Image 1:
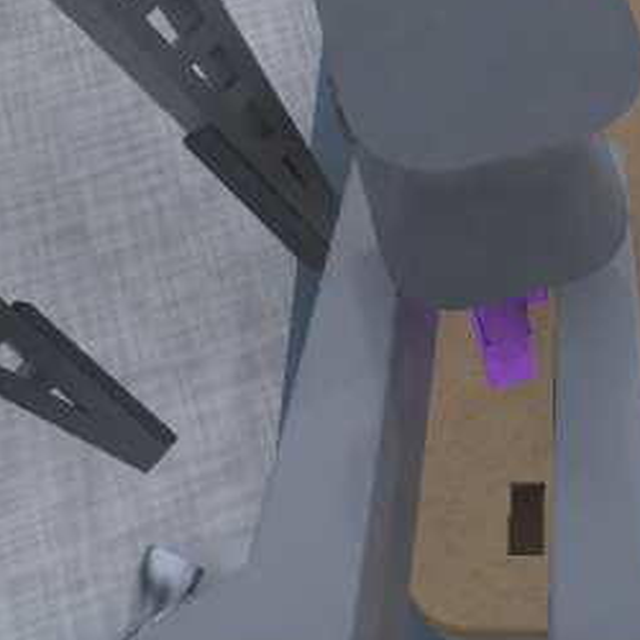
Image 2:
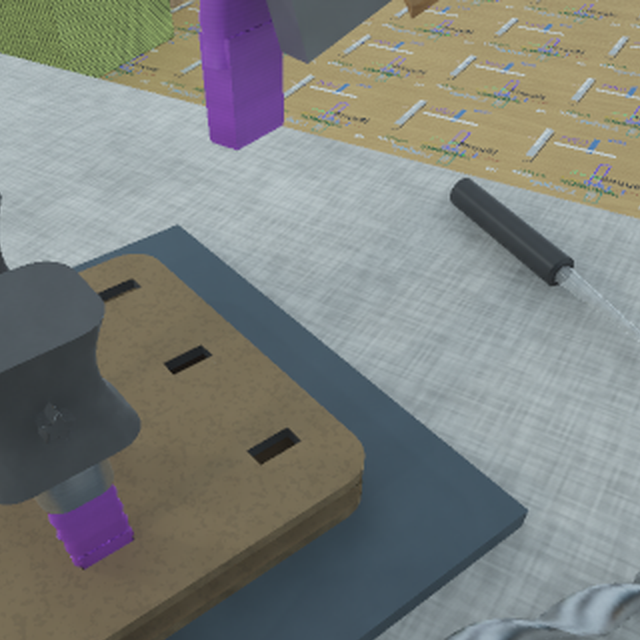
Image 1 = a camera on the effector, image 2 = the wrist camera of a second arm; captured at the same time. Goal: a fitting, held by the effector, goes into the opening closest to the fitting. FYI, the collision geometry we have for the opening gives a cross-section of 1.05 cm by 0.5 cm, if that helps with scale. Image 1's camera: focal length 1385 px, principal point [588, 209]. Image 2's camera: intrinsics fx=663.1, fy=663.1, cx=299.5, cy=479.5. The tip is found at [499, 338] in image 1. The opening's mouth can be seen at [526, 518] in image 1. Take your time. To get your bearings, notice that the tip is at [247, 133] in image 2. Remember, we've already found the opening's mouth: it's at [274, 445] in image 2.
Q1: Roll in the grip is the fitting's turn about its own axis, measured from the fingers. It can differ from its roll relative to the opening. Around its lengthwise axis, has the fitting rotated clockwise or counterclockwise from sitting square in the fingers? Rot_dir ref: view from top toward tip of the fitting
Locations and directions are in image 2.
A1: Counterclockwise
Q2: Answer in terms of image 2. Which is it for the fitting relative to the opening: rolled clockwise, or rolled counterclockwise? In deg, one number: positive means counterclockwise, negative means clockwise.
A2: 17
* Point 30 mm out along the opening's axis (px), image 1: [515, 447]
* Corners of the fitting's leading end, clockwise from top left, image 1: [466, 302], [507, 291], [532, 375], [490, 387]
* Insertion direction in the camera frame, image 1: [0.00, 0.48, 0.88]
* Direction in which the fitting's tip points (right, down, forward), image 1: [-0.02, 0.44, 0.90]
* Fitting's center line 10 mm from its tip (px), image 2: [242, 46]
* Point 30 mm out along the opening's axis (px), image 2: [264, 329]
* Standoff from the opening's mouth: 62.4 mm
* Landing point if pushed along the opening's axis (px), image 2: [273, 446]
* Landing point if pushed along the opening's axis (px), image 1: [525, 517]
